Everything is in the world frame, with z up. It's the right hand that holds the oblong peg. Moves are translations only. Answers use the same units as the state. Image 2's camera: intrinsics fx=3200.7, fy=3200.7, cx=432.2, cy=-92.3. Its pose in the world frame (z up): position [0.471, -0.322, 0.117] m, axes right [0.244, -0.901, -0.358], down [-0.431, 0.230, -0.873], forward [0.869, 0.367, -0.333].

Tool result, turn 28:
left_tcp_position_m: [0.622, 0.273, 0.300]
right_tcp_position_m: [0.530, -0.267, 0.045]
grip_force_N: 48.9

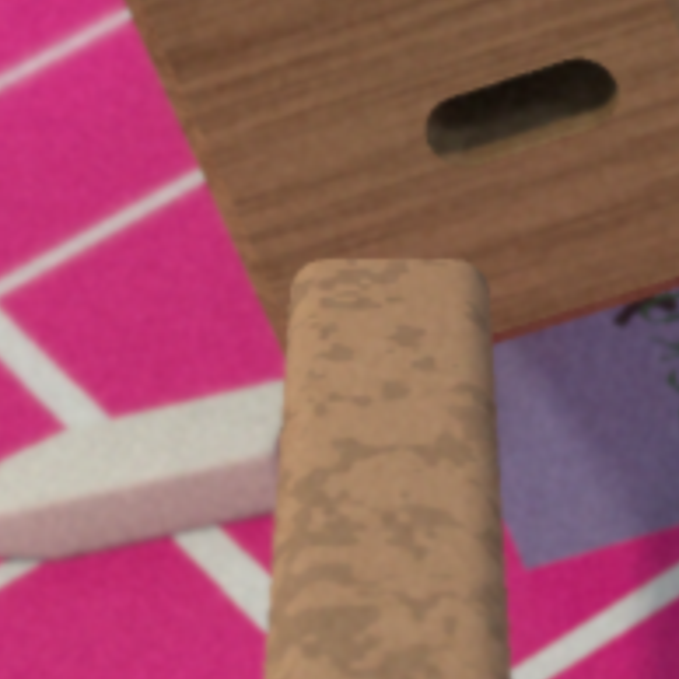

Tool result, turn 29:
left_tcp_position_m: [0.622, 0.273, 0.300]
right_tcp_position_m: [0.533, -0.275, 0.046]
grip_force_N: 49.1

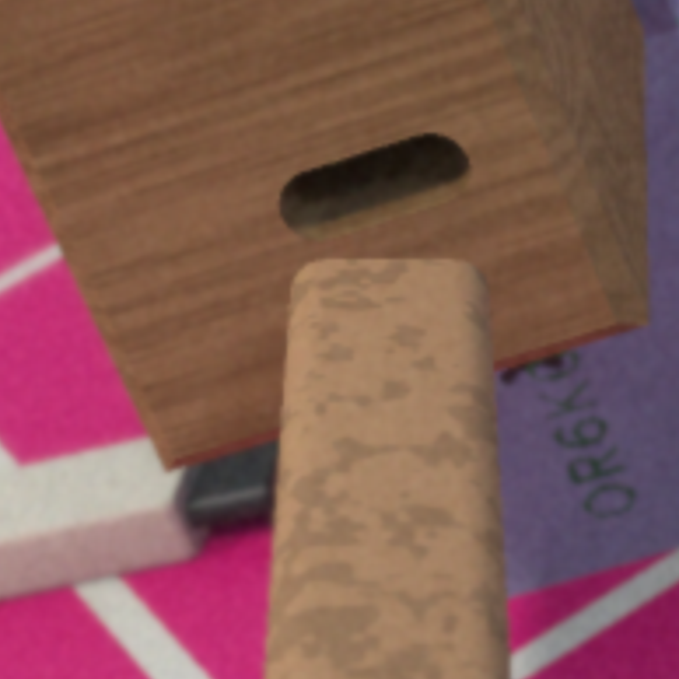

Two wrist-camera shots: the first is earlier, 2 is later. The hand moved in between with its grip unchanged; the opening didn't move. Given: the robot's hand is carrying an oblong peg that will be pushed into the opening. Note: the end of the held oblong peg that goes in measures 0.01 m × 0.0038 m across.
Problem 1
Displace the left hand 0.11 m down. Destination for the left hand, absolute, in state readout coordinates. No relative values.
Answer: [0.622, 0.273, 0.190]

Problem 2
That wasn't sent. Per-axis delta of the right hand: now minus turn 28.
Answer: [0.003, -0.008, 0.001]
